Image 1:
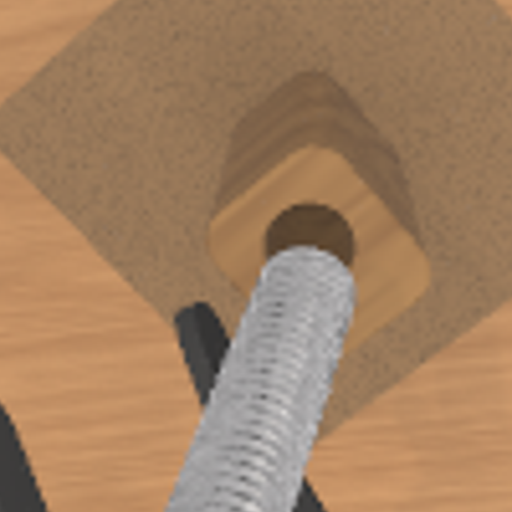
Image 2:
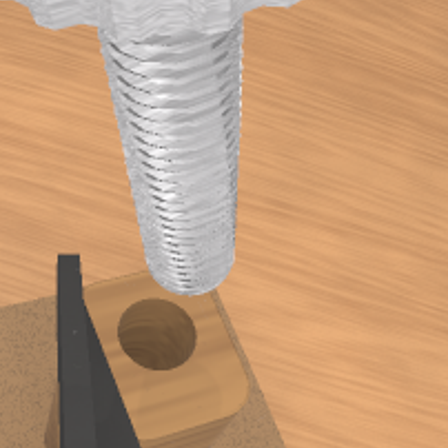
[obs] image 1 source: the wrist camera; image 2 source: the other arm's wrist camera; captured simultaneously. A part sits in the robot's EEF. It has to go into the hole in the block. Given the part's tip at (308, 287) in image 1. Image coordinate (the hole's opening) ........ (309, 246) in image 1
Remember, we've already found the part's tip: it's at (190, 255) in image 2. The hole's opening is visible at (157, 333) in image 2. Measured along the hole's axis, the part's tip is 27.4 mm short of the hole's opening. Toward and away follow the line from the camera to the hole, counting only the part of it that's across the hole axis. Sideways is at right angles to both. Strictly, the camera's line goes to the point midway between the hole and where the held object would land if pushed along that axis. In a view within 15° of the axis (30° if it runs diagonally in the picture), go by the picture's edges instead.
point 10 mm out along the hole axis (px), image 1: (309, 264)
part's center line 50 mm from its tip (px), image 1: (236, 492)
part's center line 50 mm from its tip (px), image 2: (176, 88)
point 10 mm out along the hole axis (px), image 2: (167, 310)
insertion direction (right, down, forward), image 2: [-0.07, 0.57, 0.82]
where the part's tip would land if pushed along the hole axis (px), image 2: (159, 326)
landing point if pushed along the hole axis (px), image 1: (308, 237)

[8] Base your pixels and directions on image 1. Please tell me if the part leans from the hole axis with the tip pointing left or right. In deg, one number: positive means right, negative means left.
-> 11

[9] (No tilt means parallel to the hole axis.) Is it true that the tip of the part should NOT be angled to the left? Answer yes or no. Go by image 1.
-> no

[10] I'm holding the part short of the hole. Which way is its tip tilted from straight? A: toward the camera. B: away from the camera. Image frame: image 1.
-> A

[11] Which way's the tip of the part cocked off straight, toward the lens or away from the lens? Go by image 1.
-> Toward

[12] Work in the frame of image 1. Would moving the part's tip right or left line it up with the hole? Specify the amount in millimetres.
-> right, 0.1 mm
